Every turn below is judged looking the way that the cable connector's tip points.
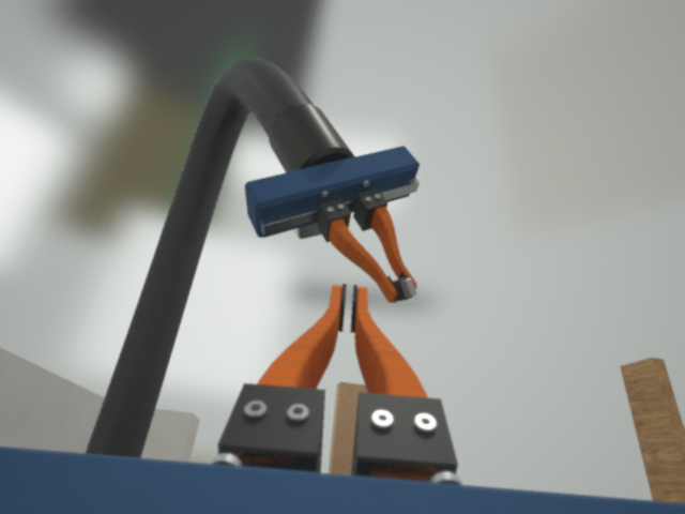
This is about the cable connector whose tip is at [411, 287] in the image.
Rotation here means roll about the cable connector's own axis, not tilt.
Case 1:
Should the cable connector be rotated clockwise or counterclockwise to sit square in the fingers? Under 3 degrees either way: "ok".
ok
